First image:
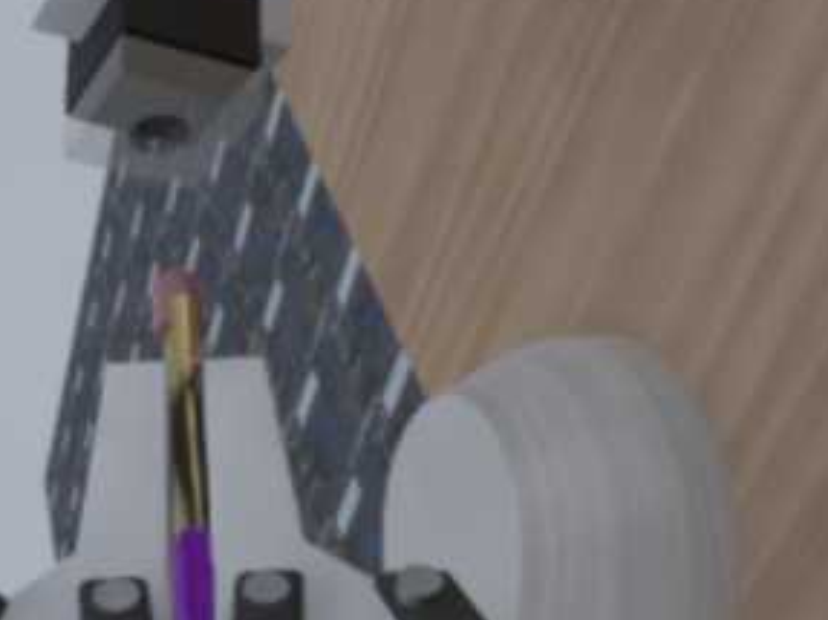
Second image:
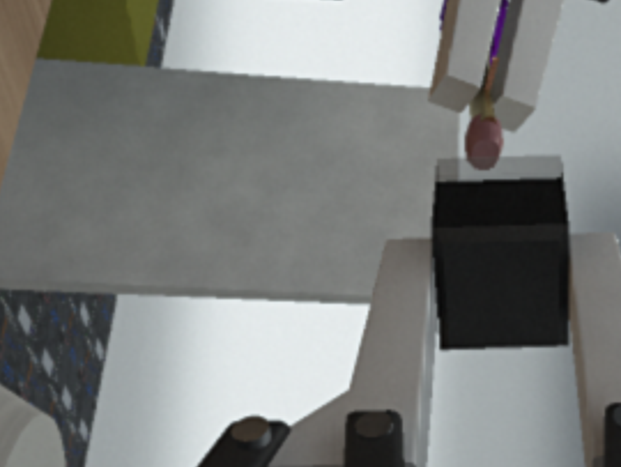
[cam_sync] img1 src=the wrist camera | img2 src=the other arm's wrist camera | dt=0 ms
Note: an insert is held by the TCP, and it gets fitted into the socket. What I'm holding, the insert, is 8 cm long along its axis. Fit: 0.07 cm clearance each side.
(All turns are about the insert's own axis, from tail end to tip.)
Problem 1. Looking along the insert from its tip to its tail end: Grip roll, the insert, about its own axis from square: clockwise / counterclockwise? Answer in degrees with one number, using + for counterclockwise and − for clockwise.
+8.5
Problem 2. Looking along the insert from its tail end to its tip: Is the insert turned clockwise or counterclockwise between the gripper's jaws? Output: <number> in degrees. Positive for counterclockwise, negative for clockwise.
-8.5
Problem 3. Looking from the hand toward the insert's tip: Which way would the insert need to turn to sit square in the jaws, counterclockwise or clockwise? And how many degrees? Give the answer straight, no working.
8.5° counterclockwise
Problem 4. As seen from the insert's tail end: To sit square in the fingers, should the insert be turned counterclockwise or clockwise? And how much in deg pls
8.5° counterclockwise
